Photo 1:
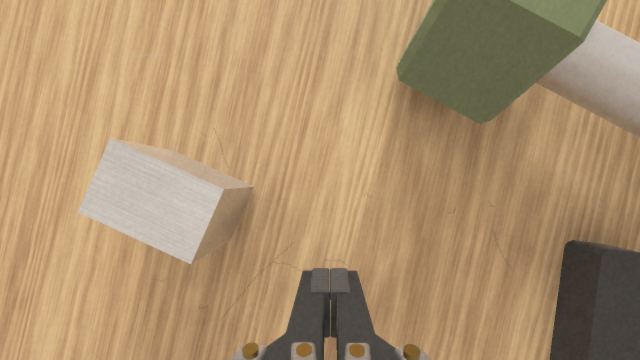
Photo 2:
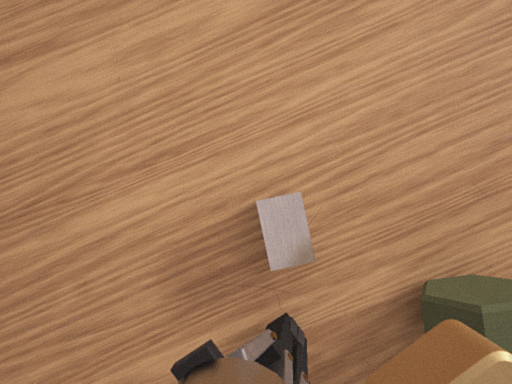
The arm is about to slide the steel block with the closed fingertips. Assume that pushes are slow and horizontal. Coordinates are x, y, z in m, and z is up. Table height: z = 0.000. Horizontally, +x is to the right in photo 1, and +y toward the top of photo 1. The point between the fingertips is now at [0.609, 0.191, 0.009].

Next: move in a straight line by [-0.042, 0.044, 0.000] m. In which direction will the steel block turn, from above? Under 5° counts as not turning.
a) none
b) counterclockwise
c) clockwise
b
